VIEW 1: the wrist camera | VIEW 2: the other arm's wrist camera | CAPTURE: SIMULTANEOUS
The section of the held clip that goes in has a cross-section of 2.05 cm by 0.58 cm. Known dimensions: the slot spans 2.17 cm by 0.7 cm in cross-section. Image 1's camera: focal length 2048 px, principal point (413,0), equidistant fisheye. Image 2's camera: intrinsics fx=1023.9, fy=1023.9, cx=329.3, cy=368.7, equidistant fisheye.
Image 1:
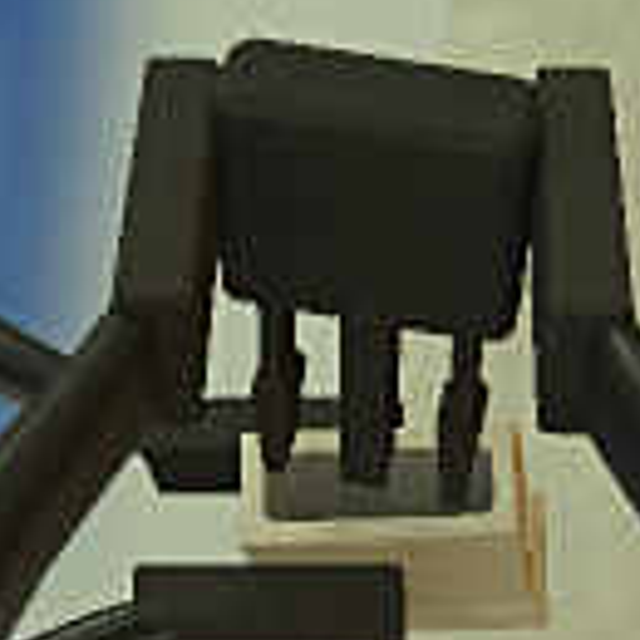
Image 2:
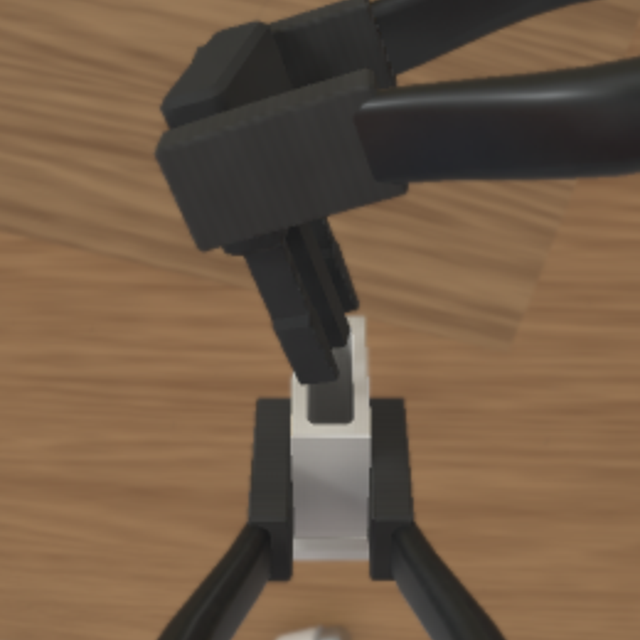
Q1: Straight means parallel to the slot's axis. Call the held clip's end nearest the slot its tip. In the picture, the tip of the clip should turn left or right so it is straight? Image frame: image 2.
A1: left

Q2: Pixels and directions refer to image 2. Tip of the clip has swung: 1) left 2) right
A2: 2

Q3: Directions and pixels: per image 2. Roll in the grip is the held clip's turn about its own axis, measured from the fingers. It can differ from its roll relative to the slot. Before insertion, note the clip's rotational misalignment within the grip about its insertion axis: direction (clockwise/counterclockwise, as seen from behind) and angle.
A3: Clockwise, 11°

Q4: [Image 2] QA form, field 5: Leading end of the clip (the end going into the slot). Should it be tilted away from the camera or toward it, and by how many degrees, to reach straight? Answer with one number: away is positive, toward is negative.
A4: 8°

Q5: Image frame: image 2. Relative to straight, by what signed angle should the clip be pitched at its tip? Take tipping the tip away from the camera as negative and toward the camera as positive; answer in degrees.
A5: -8°

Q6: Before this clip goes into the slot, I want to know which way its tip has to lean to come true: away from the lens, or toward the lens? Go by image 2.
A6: Away from the lens

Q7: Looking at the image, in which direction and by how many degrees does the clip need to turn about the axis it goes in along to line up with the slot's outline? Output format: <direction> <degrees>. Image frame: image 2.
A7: counterclockwise 11
